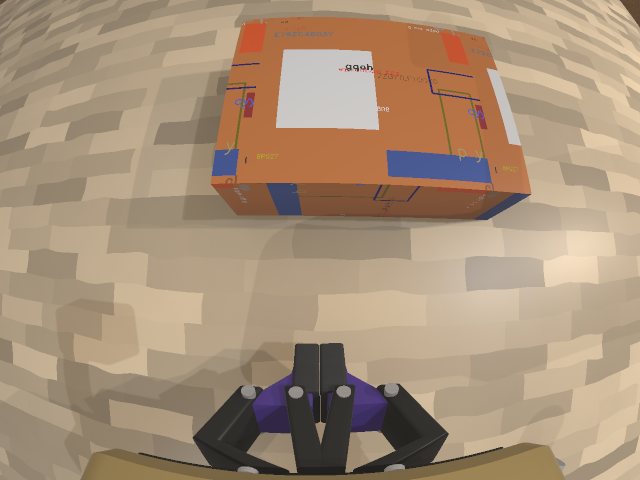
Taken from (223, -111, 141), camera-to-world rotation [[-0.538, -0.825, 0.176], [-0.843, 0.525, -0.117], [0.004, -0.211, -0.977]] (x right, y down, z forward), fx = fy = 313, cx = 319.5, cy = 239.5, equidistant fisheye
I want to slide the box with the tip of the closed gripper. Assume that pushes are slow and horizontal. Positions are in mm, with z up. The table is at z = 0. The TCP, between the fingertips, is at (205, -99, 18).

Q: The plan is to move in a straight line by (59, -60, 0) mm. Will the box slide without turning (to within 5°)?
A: Yes.
